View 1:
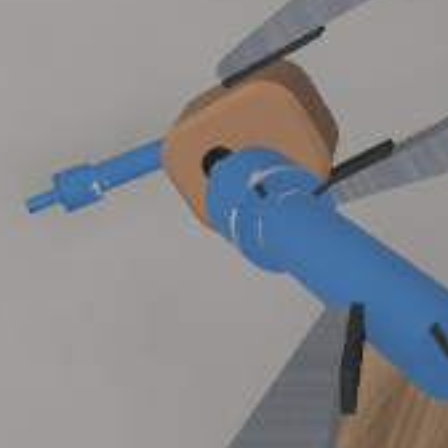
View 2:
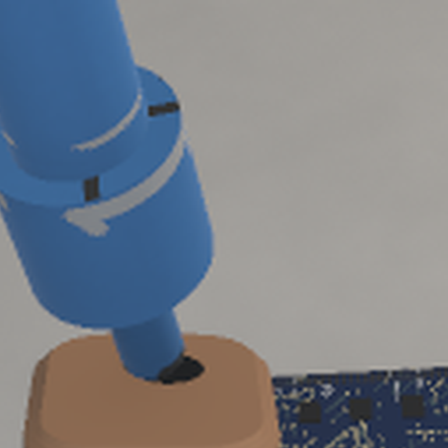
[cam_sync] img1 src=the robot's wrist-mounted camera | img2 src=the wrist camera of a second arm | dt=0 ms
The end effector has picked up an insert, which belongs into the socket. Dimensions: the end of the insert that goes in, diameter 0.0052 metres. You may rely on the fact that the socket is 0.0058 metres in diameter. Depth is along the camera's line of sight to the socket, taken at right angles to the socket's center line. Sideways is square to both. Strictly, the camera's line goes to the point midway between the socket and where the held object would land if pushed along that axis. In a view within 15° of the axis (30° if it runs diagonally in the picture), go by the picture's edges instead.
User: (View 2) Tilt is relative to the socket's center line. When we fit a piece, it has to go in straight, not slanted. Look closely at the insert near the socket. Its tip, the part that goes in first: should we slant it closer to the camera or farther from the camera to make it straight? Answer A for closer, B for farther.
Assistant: A
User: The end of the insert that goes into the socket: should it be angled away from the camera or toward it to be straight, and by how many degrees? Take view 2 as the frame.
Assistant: Toward the camera, 26°
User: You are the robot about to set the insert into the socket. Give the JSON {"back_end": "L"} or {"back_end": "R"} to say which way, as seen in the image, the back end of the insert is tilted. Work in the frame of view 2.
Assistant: {"back_end": "L"}
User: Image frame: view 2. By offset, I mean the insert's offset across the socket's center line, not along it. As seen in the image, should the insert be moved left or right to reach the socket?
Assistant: Right
